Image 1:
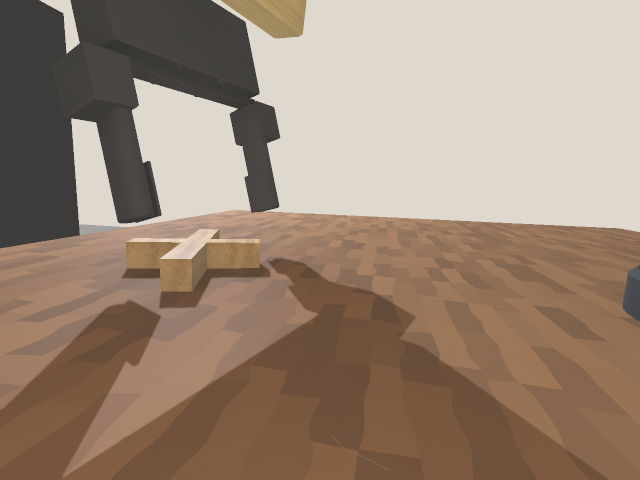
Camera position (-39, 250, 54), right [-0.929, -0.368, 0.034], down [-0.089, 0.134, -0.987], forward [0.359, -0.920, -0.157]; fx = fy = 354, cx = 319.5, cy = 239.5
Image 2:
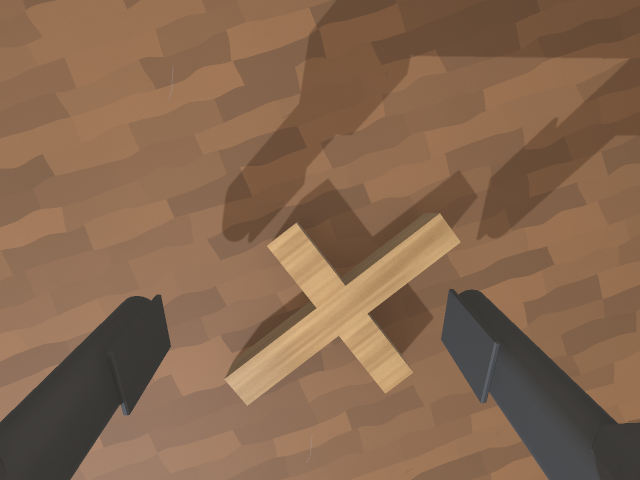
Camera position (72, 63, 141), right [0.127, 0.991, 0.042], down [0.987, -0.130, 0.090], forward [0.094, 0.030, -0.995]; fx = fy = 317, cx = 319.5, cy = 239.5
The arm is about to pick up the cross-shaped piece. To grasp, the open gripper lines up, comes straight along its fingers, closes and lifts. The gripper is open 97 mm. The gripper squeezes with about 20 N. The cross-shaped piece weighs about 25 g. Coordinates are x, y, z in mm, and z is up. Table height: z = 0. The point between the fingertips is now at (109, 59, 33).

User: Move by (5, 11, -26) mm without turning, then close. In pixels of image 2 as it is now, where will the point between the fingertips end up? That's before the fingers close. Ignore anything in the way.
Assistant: (334, 305)

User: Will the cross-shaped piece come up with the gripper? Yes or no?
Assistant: Yes

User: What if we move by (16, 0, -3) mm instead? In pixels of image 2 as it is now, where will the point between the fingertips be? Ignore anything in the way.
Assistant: (313, 358)
